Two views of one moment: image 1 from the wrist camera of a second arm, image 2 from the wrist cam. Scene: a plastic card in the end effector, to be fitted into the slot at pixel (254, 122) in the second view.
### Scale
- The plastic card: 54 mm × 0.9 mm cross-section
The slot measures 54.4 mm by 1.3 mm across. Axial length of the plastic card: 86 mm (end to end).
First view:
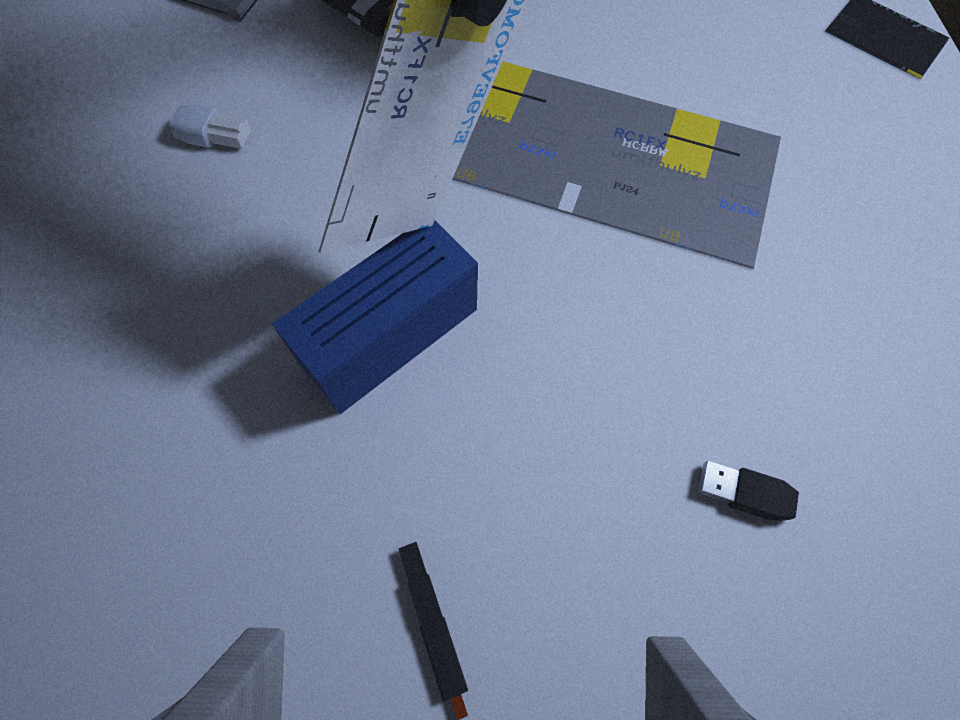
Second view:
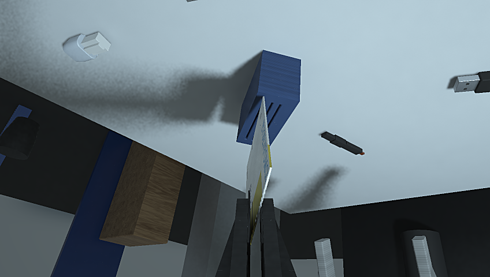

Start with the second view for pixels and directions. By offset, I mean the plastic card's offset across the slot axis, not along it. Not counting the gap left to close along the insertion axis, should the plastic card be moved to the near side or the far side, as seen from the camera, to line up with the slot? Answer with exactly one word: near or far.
far
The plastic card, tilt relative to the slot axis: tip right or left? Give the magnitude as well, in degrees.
left, 3 deg
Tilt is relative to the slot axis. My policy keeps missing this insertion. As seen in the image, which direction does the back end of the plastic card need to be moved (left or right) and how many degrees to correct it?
Left, 3 degrees
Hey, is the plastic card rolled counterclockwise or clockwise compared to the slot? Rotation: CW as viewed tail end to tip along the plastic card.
counterclockwise
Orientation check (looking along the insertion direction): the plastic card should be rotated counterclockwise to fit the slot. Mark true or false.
False
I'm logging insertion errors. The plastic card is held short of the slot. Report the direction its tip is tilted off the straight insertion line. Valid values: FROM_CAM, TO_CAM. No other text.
FROM_CAM
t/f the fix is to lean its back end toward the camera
false
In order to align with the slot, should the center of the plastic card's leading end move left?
yes
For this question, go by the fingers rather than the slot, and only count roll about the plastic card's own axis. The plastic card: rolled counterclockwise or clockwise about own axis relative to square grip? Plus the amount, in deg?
clockwise, 12 deg
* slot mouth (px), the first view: [364, 278]
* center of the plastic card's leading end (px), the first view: [380, 237]
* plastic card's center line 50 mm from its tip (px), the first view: [432, 97]
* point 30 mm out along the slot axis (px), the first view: [349, 229]
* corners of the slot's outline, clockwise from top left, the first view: [302, 320], [420, 237], [422, 239], [304, 322]
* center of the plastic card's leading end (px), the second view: [255, 133]
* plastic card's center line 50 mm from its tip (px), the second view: [255, 174]
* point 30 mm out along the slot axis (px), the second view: [249, 158]
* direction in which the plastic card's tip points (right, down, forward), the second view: [0.02, -0.44, 0.90]
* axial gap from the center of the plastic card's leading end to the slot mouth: 16 mm
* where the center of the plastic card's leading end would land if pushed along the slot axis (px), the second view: [257, 114]
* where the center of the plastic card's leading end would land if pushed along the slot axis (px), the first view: [386, 262]
